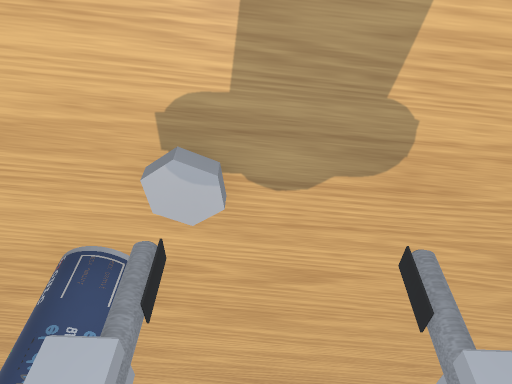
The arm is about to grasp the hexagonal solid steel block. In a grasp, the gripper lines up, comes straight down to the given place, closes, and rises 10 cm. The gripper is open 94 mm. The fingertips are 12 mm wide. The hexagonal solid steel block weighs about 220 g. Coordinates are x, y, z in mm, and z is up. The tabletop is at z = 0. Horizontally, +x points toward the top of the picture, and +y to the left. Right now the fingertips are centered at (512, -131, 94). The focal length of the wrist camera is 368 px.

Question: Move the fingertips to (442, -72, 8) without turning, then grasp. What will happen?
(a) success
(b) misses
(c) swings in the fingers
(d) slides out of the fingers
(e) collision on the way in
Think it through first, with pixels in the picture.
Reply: Open fingertips: (123, 218) and (257, 222)
Their height above the table: 8 mm
Way in: clear.
The fingers overlap it by 6 mm from their tips.
They meet a corner or a slope.
That's too steep for friction to hold.
Answer: d

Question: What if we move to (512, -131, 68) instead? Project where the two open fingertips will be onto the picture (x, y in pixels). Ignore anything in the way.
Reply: (176, 204) and (386, 210)

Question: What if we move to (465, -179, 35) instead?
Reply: (277, 227) and (435, 232)

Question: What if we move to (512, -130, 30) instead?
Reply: (187, 156) and (366, 161)

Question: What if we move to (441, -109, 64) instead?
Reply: (157, 288) and (318, 293)

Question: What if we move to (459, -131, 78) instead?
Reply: (187, 292) and (367, 298)

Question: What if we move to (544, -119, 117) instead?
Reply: (89, 236) and (411, 247)

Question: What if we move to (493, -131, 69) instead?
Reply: (181, 236) and (377, 242)

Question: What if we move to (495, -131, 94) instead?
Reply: (170, 274) and (391, 281)
